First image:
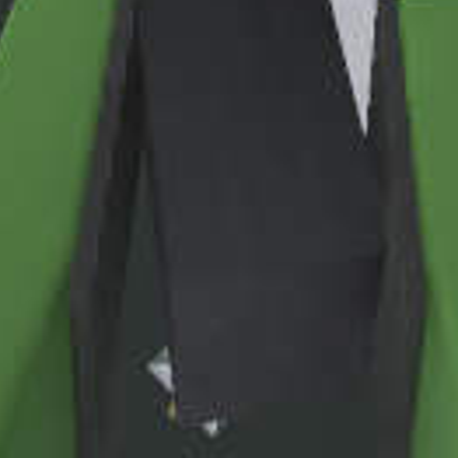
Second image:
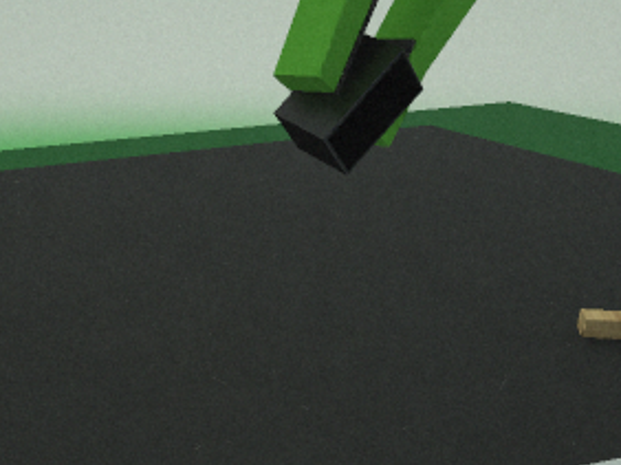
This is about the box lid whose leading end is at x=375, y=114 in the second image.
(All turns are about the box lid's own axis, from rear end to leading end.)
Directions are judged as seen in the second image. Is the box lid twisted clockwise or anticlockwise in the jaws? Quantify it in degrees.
11.6 deg clockwise

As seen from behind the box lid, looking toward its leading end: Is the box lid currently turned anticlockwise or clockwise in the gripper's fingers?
Anticlockwise

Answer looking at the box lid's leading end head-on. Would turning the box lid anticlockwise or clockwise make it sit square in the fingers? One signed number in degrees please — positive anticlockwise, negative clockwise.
11.6

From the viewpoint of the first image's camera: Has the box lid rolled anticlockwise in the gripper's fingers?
Yes
